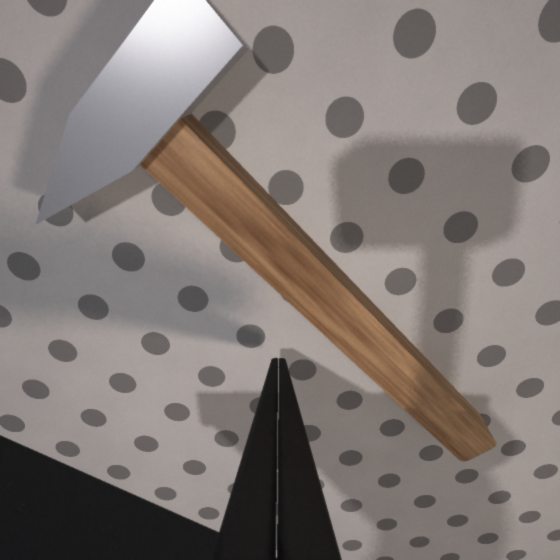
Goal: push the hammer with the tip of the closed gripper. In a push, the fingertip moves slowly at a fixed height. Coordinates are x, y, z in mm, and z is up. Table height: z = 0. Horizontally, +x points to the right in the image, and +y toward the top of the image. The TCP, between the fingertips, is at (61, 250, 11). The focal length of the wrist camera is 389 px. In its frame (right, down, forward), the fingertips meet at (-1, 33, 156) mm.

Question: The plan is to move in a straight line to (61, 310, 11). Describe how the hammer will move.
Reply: It slides, and turns counterclockwise by about 20° (seen from above).
